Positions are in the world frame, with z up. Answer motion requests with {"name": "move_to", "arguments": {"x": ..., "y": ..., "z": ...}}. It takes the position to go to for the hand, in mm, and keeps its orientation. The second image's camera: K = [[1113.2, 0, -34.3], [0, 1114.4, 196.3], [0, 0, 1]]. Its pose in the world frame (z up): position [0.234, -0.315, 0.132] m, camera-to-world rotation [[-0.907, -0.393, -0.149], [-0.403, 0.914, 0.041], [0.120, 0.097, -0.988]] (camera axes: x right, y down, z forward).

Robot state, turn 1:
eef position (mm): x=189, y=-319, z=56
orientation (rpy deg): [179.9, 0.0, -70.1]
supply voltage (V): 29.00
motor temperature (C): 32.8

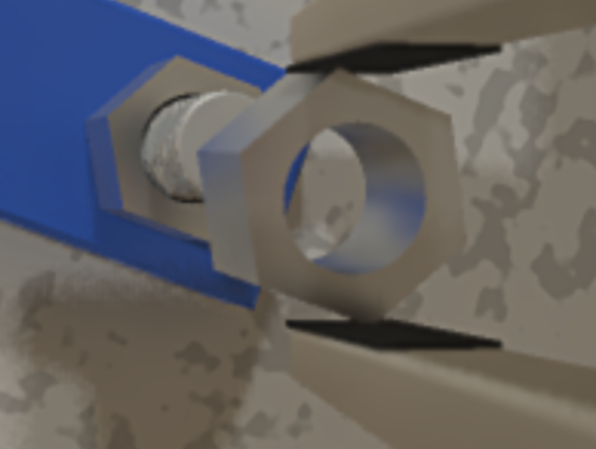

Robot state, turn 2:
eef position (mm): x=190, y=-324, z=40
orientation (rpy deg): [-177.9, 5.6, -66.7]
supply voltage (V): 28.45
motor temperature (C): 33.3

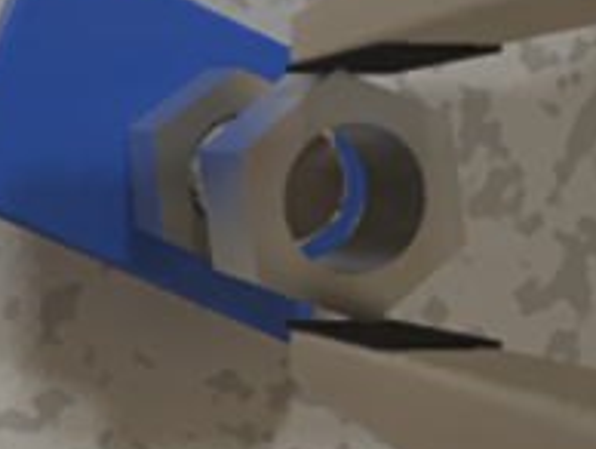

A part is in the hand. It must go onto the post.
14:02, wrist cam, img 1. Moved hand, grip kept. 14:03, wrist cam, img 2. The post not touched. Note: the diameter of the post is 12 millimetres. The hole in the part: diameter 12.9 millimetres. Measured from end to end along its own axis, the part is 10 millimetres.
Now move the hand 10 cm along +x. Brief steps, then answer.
Now at x=190, y=-324, z=40
Move by x=100, y=0, z=0
x: 190 + 100 = 290
y: -324 + 0 = -324
z: 40 + 0 = 40
Final answer: {"name": "move_to", "arguments": {"x": 290, "y": -324, "z": 40}}

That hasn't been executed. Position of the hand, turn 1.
x=189, y=-319, z=56
